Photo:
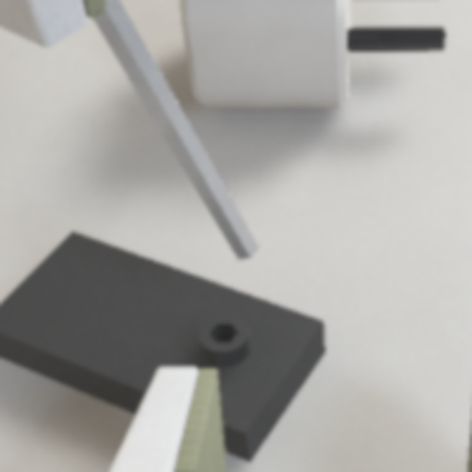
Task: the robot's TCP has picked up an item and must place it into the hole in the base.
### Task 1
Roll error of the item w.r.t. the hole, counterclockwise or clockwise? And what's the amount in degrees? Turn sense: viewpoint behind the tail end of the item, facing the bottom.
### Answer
Unclear from this view: probably between 31° clockwise and 0°. A closer look or another angle would help.

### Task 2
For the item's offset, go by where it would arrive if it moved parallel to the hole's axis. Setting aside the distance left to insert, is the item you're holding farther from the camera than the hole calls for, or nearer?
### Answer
Farther

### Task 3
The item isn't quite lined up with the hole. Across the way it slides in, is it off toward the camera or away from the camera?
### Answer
away

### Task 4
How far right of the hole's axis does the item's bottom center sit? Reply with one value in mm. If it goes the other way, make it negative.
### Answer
5

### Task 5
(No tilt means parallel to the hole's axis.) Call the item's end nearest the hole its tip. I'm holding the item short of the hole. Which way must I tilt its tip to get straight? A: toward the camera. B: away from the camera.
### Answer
A

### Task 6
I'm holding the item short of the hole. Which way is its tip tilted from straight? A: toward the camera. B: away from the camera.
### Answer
B

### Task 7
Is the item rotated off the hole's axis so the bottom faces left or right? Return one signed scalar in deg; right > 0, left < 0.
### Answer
16

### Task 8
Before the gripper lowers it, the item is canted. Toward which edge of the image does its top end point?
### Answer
Left

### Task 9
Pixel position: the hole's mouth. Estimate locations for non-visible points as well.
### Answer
[224, 333]

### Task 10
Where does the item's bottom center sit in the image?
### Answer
[246, 250]

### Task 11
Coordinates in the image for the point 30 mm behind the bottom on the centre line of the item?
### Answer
[144, 74]

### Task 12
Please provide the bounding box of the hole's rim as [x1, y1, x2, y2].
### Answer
[210, 323, 237, 342]

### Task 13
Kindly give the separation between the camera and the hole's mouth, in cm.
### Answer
13.5 cm

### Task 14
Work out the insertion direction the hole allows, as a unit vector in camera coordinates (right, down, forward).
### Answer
[0.02, 0.61, 0.80]

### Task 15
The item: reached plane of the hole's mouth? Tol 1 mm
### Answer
no

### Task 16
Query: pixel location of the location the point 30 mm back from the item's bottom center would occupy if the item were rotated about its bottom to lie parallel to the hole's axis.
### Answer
[218, 42]

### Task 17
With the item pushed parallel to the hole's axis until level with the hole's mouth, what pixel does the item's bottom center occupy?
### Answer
[255, 314]
